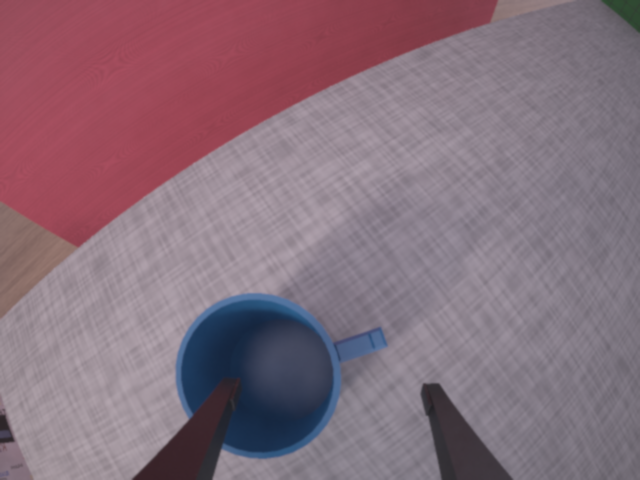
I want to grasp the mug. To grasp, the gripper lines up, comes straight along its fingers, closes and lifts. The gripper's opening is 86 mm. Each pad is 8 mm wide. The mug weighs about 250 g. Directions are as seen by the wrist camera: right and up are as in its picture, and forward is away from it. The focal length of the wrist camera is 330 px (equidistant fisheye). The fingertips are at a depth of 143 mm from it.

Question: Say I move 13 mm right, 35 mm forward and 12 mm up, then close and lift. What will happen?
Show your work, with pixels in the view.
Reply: Open fingertips: (276, 341) and (427, 342)
Their height above the table: 71 mm
Way in: clear.
The fingers overlap it by 31 mm from their tips.
Width at the pads: 36 mm
Once gripped, the pads press on it about 15° from head-on.
Weight: about 250 g
Center of mass: (280, 370)
The pads can hold that.
Answer: It's held firmly, and lifts cleanly.

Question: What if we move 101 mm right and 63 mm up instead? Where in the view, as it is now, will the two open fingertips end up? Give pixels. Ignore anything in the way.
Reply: (455, 252) and (588, 253)

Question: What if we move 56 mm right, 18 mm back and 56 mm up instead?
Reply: (368, 271) and (551, 271)

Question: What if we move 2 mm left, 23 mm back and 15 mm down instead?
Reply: (228, 434) and (428, 440)

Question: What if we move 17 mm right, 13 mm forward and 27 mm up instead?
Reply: (277, 324) and (448, 325)
